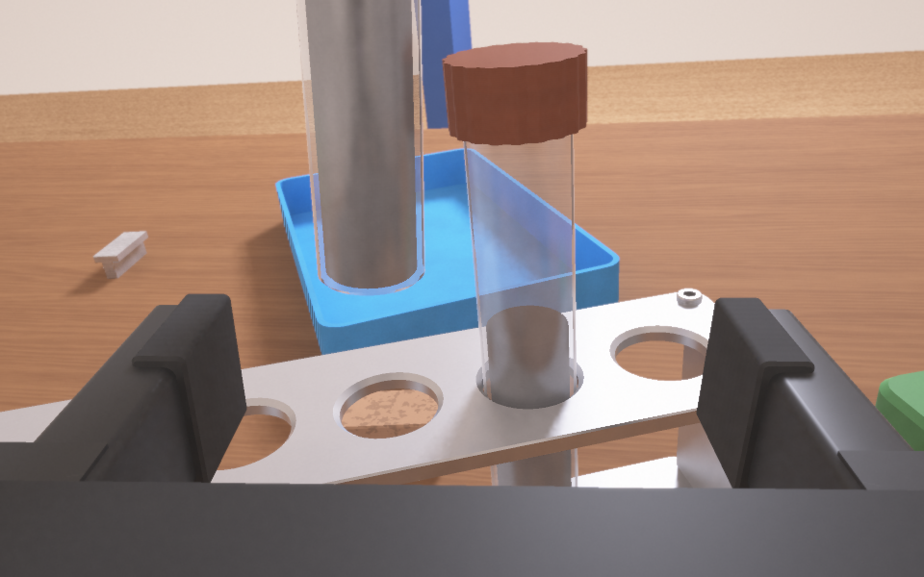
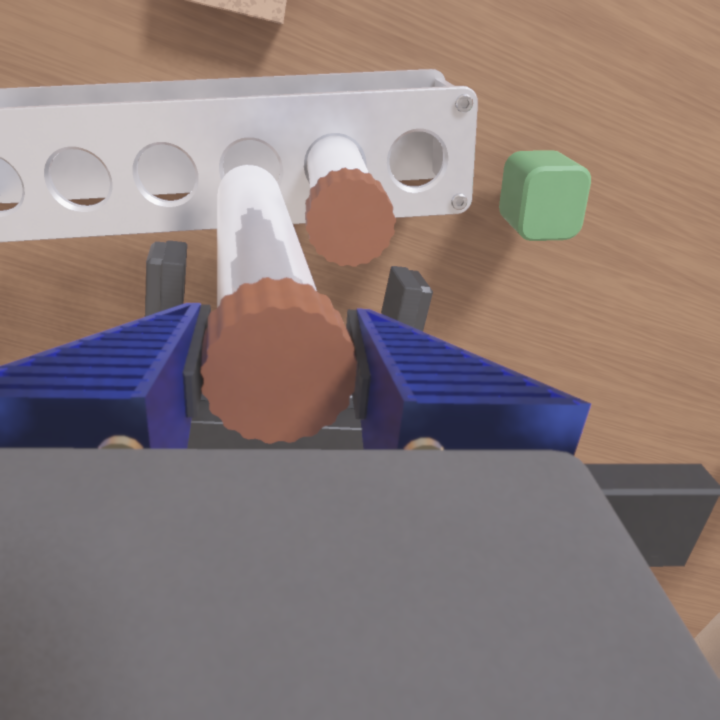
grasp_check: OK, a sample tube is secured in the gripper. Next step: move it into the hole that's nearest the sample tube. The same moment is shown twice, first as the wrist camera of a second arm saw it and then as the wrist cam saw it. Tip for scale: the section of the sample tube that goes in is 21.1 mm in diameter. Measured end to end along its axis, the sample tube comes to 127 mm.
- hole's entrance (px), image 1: (388, 403)
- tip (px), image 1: (372, 276)
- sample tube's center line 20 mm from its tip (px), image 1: (367, 177)
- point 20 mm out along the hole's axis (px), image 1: (375, 324)
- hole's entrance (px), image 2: (251, 170)
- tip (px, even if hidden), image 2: (249, 196)
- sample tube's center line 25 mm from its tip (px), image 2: (252, 215)
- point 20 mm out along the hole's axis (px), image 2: (248, 184)
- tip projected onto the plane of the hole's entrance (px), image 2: (253, 173)
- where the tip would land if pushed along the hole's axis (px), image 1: (392, 405)
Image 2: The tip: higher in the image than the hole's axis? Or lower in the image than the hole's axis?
lower
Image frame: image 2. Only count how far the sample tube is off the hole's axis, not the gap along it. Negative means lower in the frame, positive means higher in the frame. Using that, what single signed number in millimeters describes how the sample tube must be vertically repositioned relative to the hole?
+1.0 mm
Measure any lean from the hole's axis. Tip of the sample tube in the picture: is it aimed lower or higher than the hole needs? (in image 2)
lower
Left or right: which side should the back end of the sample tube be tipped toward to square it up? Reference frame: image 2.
Left
